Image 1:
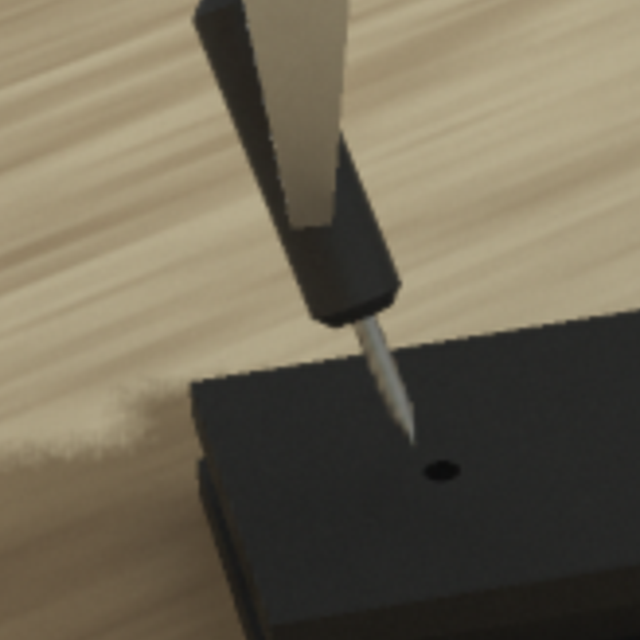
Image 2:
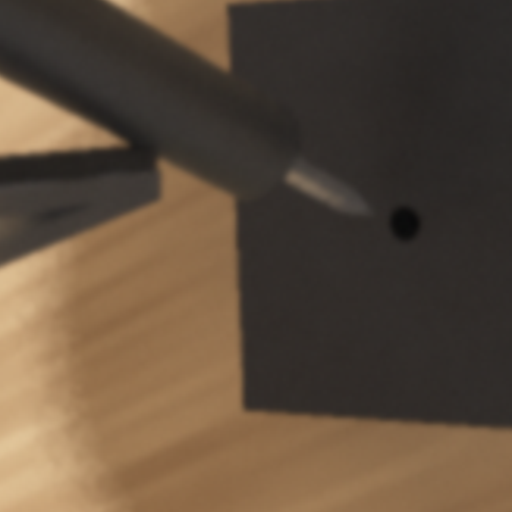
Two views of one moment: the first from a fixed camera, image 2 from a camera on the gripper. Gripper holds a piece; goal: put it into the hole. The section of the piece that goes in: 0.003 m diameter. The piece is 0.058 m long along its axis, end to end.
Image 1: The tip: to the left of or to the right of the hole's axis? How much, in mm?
2.9 mm left
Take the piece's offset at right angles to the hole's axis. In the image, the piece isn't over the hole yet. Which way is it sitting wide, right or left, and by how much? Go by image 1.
Left, 2.9 mm
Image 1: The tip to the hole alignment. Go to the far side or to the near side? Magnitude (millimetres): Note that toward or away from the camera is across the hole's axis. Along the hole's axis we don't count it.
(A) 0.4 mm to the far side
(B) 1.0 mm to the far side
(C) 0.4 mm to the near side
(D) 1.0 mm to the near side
D
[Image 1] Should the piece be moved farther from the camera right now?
No
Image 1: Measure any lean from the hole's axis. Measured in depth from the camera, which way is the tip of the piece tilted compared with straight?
Toward the camera
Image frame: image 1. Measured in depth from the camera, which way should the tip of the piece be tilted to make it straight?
Away from the camera
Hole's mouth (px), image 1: [442, 471]
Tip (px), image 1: [415, 447]
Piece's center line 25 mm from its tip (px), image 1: [335, 247]
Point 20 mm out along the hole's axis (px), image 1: [432, 324]
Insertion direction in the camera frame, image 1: [0.10, 0.85, 0.52]
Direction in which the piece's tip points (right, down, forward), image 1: [0.37, 0.92, 0.07]
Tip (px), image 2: [372, 214]
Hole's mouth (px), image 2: [404, 223]
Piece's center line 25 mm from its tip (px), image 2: [215, 126]
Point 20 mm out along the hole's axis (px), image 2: [312, 245]
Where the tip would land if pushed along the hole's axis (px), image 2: [384, 211]
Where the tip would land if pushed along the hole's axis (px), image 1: [416, 468]
